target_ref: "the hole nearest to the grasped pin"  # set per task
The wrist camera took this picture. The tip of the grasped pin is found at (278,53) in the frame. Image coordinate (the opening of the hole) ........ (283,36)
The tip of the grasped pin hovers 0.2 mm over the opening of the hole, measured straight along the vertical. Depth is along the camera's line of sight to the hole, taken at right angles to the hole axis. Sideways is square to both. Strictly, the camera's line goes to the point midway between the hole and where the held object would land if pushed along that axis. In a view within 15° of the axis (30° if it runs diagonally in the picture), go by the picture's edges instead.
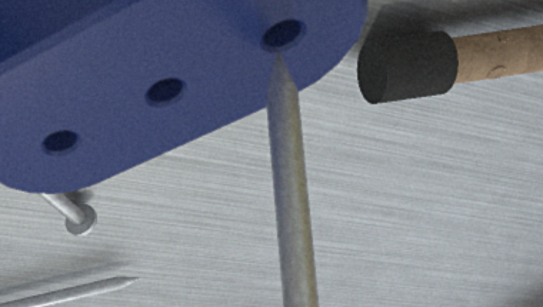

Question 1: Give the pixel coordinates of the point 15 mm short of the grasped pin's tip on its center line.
(291,196)
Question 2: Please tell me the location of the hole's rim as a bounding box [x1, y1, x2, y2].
[264, 21, 302, 50]
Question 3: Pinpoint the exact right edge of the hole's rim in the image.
(302,27)
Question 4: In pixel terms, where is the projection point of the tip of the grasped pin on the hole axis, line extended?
(284,37)
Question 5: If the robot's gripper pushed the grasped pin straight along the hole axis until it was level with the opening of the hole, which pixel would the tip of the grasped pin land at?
(277,52)
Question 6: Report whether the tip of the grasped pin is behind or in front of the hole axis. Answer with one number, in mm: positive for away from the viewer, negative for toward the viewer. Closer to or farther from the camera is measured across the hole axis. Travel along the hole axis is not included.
2
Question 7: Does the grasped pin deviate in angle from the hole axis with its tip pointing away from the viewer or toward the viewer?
Toward
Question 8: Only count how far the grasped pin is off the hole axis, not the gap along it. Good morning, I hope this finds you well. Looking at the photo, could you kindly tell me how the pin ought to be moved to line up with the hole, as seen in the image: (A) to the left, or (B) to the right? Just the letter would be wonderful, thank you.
B
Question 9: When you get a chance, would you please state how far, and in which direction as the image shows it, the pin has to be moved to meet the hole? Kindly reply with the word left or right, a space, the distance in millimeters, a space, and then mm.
right 1 mm
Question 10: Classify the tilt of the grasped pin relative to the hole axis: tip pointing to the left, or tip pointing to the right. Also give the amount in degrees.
14° right
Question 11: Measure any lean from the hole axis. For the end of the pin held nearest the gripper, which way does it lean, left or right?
left
